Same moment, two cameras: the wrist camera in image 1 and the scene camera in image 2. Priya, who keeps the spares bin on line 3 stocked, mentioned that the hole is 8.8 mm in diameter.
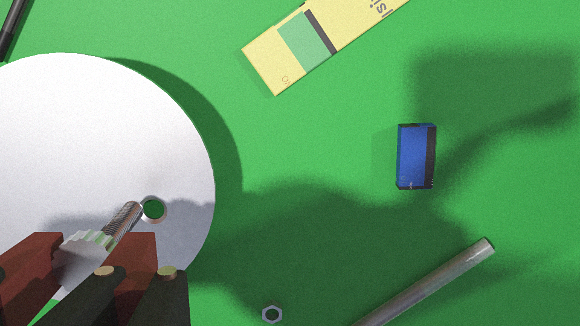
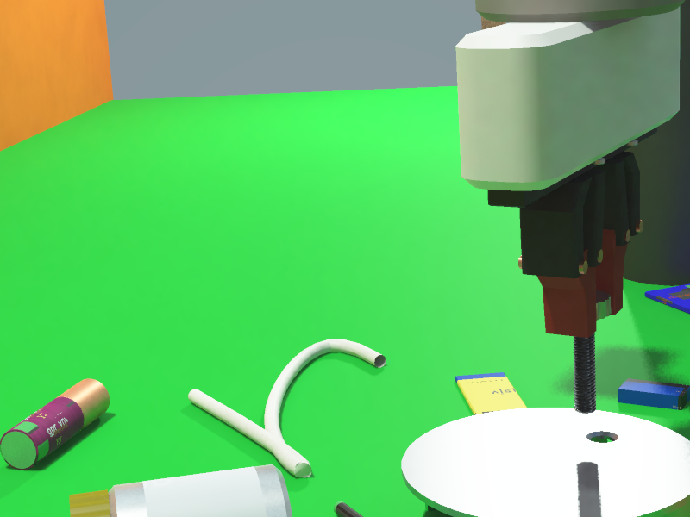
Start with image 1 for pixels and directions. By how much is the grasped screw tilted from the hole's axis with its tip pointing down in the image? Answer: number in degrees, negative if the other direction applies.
0.0
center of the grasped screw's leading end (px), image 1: (133, 209)
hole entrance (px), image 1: (152, 210)
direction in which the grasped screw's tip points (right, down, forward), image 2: [0.06, 0.97, 0.25]
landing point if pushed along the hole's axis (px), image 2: (585, 438)
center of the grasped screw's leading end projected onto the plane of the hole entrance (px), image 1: (142, 199)
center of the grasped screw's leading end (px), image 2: (585, 409)
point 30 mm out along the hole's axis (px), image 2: (601, 359)
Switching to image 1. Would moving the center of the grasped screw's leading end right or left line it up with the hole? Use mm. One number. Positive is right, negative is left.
3.8
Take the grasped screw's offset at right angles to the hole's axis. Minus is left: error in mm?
-3.8 mm
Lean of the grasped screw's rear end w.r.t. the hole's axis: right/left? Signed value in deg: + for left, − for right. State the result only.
1.2
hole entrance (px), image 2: (602, 436)
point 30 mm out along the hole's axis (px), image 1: (129, 245)
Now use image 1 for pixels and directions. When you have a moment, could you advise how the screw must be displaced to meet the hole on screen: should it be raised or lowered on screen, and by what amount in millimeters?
Lowered, 5.1 mm
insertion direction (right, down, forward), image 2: [0.05, 0.97, 0.24]
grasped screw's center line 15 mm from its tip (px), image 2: (584, 371)
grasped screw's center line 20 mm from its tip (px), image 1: (114, 233)
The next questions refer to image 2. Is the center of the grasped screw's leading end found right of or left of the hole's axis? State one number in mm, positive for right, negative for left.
-6.1
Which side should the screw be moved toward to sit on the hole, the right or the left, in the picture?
right
